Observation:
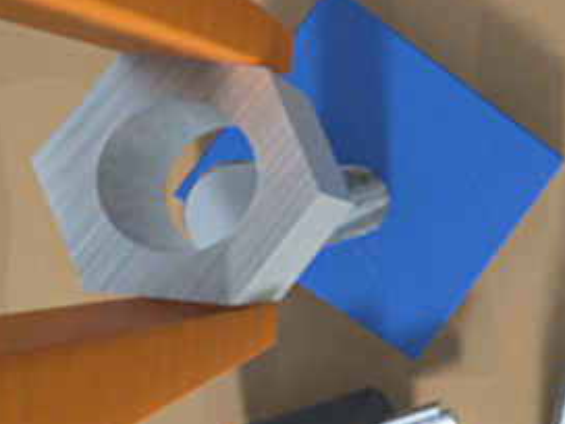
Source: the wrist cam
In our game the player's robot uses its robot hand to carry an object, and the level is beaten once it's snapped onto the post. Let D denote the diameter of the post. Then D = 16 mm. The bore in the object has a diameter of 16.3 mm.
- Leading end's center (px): (234, 191)
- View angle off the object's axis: 24°
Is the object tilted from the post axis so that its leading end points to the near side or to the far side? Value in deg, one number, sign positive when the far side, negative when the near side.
0
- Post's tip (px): (238, 215)
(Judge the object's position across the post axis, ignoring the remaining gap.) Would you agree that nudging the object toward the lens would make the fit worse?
Yes
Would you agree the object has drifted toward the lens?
Yes
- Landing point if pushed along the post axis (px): (273, 189)
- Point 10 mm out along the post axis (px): (205, 219)
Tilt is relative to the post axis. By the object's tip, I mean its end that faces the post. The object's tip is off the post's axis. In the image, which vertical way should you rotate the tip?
Up
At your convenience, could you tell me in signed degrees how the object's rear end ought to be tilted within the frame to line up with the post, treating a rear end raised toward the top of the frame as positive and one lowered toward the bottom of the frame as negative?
-8°
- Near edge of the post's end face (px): (291, 210)
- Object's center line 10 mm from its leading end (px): (194, 180)
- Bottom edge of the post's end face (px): (244, 265)
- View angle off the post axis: 22°
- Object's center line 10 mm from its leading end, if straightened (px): (195, 192)
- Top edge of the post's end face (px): (232, 164)
